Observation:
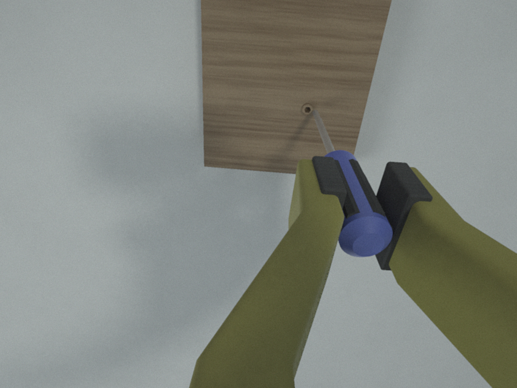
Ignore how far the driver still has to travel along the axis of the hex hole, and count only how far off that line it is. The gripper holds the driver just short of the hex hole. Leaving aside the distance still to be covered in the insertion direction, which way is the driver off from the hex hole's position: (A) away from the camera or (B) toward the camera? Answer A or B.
A
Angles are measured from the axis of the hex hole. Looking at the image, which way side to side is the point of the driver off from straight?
Left
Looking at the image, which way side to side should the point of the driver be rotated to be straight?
Right
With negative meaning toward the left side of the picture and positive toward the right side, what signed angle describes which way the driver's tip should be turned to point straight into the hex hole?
+3°
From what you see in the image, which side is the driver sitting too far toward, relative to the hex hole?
The right
